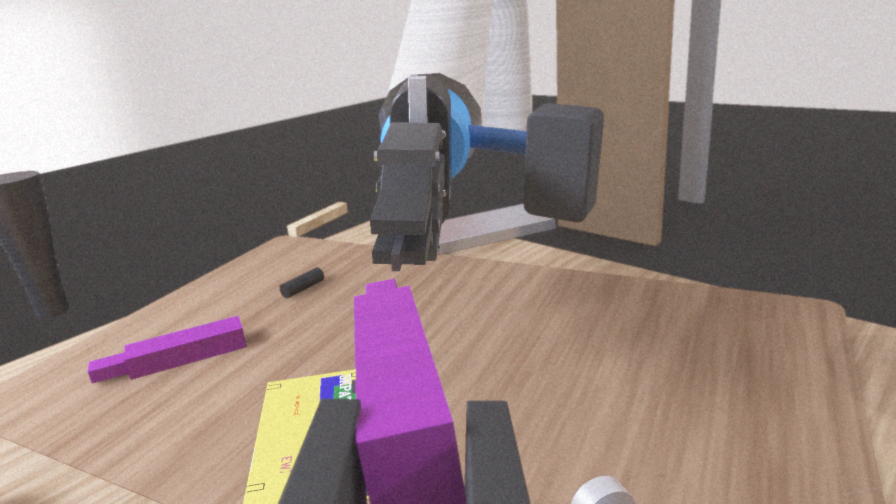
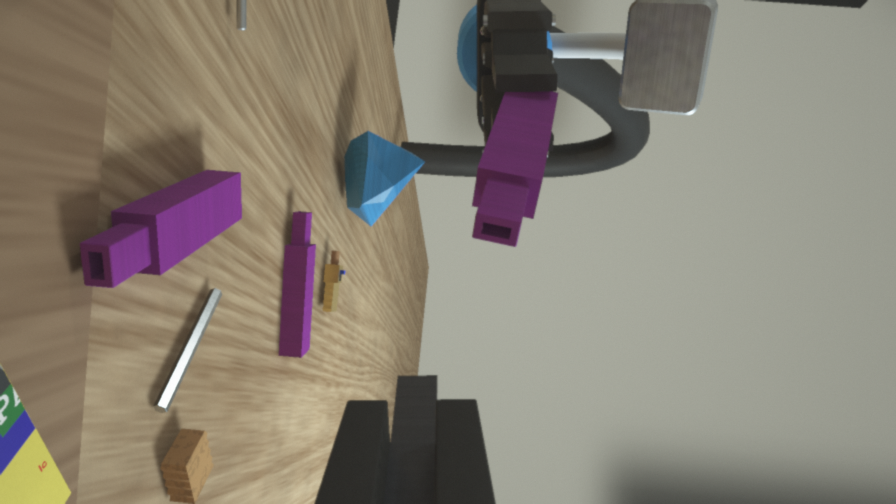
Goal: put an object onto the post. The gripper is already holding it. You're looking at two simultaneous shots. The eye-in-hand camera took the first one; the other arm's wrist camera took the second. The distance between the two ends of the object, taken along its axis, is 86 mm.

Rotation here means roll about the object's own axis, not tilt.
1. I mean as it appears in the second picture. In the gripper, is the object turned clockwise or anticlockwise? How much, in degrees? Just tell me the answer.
9° clockwise
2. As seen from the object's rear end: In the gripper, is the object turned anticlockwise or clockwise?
anticlockwise
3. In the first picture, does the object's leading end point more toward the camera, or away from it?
away
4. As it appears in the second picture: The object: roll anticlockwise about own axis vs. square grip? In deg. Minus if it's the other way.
-9
